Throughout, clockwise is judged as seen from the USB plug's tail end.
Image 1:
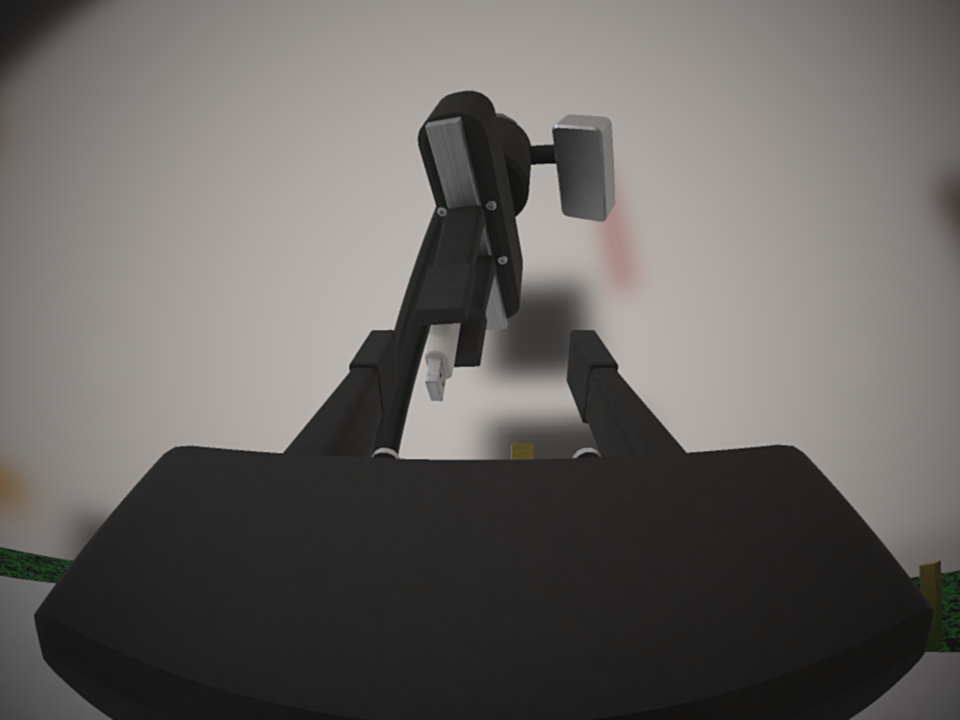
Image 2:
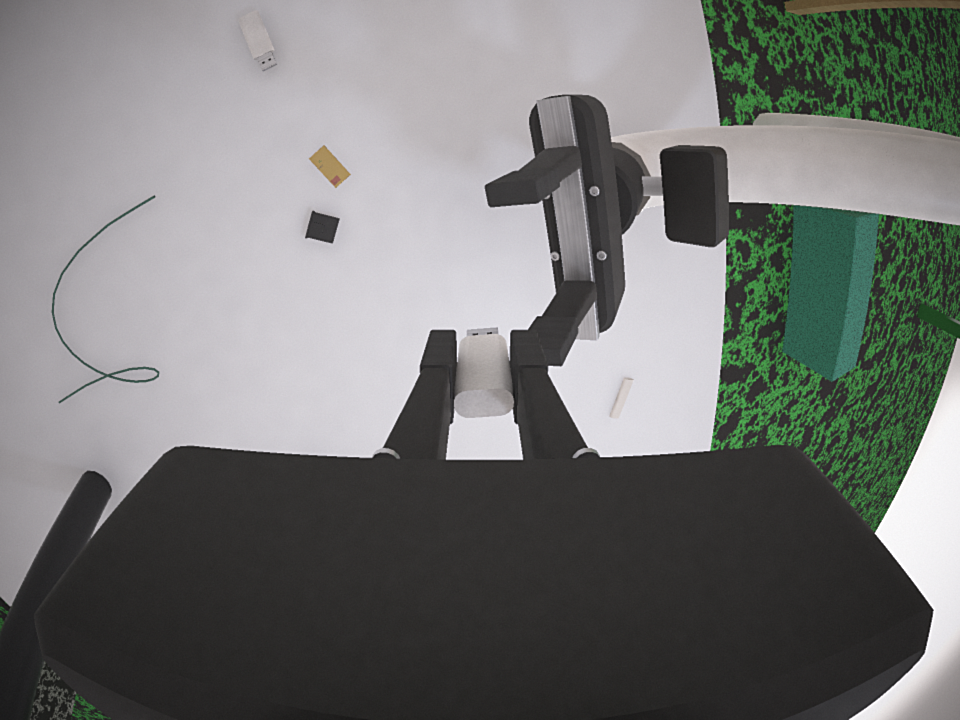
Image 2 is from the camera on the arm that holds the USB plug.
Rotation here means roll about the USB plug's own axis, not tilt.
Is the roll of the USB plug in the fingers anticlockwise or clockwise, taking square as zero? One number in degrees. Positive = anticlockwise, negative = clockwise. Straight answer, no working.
+5
